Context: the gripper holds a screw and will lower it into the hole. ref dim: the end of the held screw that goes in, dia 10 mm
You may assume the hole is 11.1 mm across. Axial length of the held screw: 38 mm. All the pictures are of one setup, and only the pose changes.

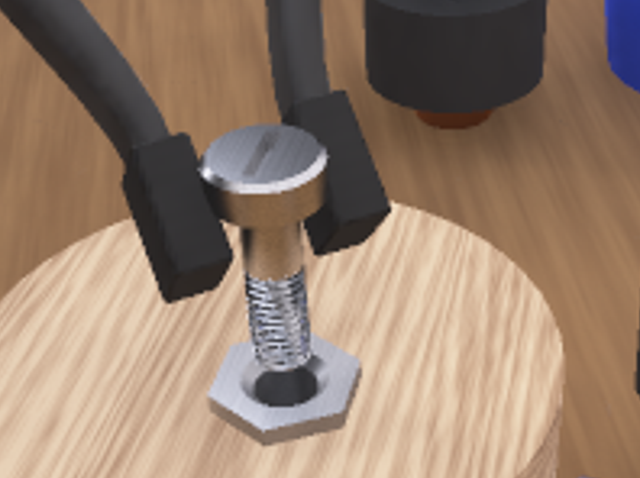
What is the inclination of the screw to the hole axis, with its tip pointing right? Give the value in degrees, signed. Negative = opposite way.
0.0
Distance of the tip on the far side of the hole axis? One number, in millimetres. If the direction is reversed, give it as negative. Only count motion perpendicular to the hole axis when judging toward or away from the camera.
0
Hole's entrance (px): (284, 377)
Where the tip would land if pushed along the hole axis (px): (284, 377)

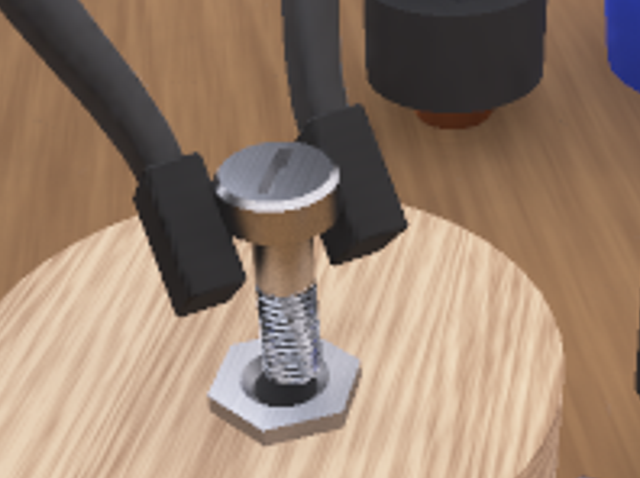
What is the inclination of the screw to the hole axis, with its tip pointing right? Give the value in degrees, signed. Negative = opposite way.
-0.1
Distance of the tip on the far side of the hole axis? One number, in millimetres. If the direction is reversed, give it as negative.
0
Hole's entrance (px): (284, 377)
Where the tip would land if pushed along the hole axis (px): (294, 376)

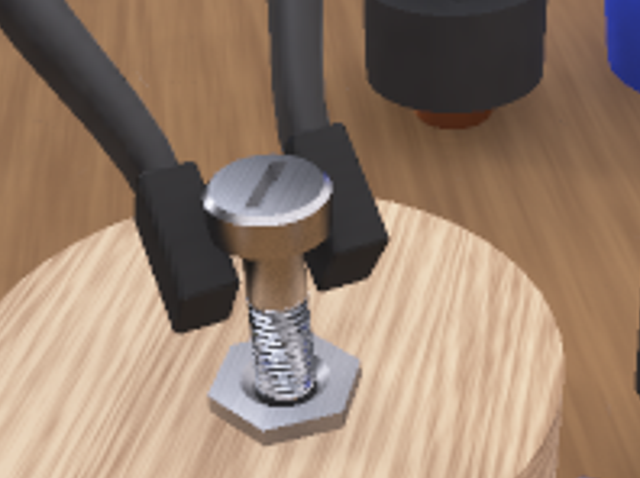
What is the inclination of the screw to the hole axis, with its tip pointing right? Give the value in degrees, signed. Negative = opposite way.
0.0
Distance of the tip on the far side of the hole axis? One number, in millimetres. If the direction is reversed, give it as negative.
-4
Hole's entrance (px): (284, 377)
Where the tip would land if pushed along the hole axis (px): (286, 392)

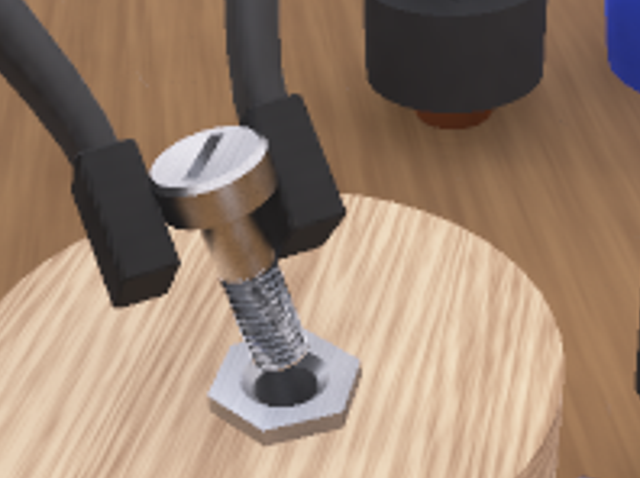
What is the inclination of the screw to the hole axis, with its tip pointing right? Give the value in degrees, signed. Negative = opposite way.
+12.7
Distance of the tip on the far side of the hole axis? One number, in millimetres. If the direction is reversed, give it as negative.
0
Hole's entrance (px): (284, 377)
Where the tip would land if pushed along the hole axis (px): (283, 377)

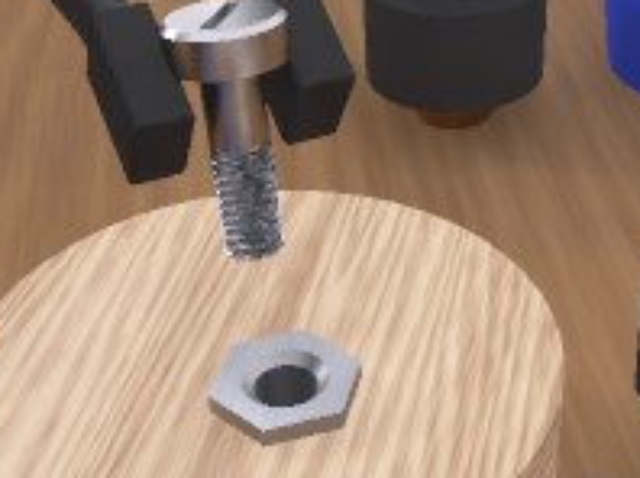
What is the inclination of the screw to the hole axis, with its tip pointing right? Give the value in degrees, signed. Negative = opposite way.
+1.8
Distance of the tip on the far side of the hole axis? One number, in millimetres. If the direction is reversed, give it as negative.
+7
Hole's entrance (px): (284, 377)
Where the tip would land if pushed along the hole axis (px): (266, 353)
